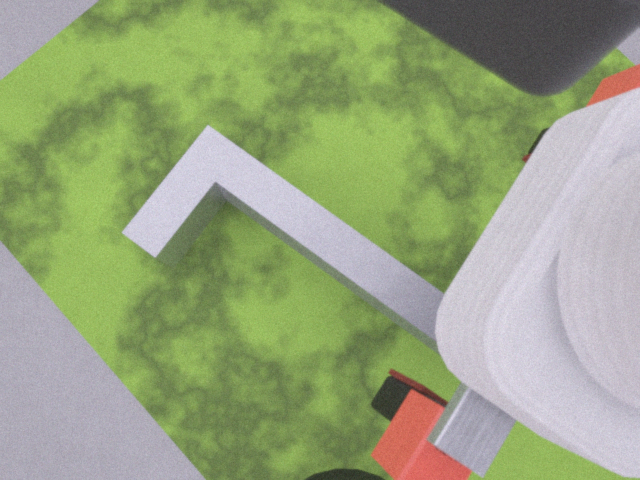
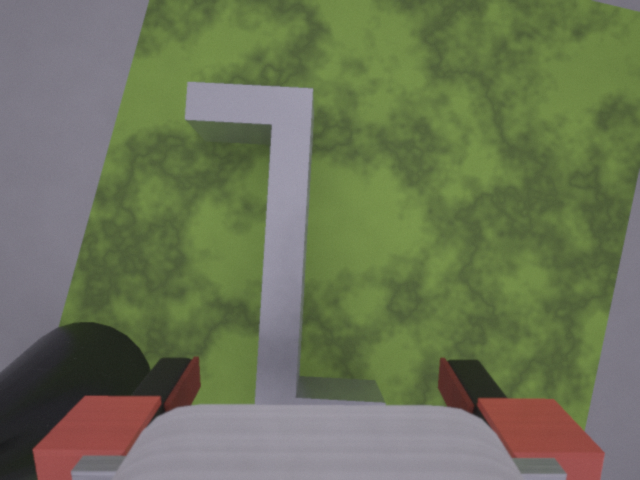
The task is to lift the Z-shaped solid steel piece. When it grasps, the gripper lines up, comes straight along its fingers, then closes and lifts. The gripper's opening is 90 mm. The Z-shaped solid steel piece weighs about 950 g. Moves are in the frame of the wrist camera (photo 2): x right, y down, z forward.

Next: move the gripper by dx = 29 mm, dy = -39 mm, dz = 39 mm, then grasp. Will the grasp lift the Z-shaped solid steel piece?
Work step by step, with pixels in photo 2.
Open fingertips: (285, 261) and (475, 263)
Their height above the table: 13 mm
Way in: a finger hits the Z-shaped solid steel piece at (278, 288).
Answer: No.
